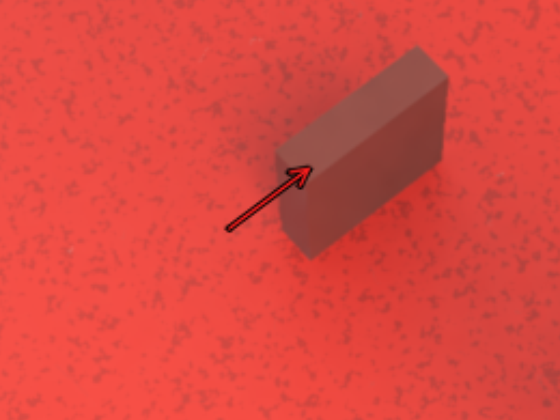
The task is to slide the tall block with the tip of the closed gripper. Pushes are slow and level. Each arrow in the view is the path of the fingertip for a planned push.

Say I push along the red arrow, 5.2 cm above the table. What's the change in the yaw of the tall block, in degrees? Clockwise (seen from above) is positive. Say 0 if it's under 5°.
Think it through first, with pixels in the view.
The push goes from [228, 228] to [308, 168].
In the view, it goes mostly right.
The center of mass is at [362, 155]. Projected to the push's height, it's at [362, 130].
The push's line passes through the center of mass.
Pushing right, through the center of mass, slides it with almost no turn.
Answer: 0
